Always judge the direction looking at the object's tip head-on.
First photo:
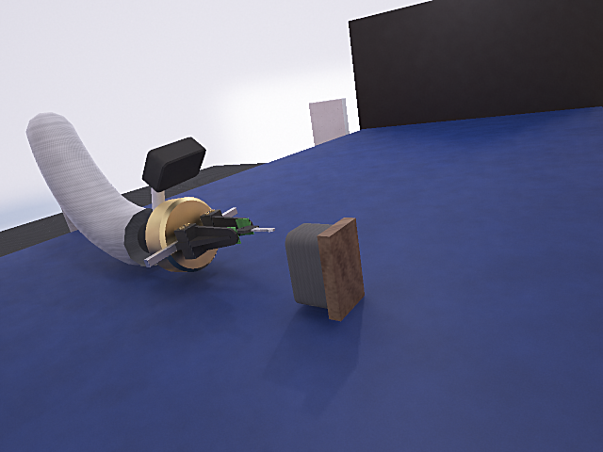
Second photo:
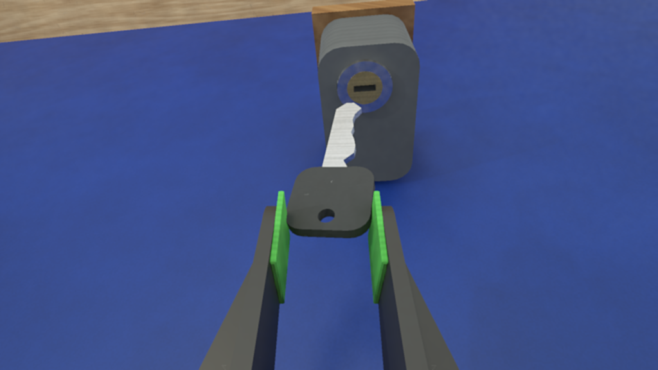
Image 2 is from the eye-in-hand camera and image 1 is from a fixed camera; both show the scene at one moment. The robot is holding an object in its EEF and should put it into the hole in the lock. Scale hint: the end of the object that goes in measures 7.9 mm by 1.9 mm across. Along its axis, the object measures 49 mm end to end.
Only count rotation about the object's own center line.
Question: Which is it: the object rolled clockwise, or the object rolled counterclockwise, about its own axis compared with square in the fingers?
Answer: clockwise
